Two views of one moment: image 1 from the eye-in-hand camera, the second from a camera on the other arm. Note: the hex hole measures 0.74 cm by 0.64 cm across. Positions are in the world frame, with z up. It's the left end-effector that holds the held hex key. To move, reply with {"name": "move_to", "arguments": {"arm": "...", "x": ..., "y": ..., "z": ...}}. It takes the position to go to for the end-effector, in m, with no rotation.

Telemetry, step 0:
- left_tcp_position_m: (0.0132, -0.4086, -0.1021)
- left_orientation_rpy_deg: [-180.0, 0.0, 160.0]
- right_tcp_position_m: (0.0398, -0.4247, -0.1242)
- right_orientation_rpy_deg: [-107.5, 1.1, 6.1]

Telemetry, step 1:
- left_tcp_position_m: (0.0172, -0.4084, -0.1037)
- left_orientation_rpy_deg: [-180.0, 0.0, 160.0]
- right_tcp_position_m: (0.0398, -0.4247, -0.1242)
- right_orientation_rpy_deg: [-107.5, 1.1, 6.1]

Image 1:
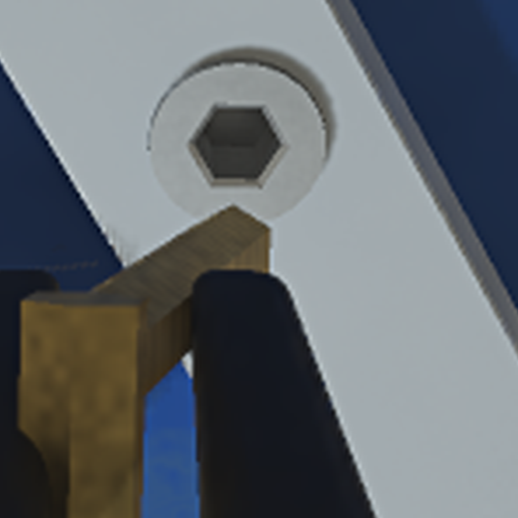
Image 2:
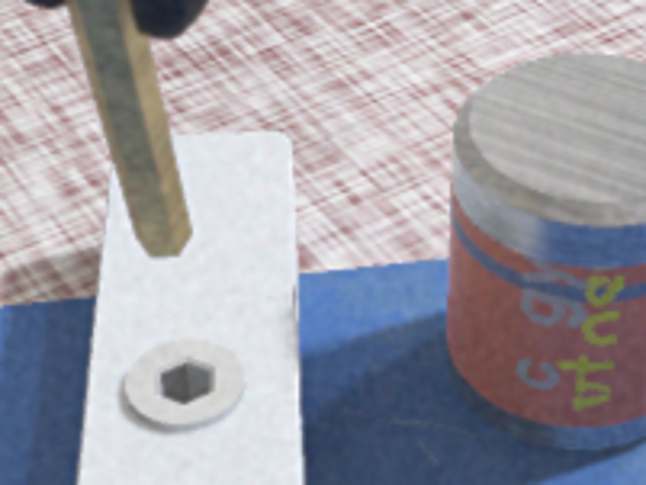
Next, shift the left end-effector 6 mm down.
{"name": "move_to", "arguments": {"arm": "left", "x": 0.0172, "y": -0.4084, "z": -0.1097}}
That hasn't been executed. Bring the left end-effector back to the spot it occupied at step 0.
{"name": "move_to", "arguments": {"arm": "left", "x": 0.0132, "y": -0.4086, "z": -0.1021}}
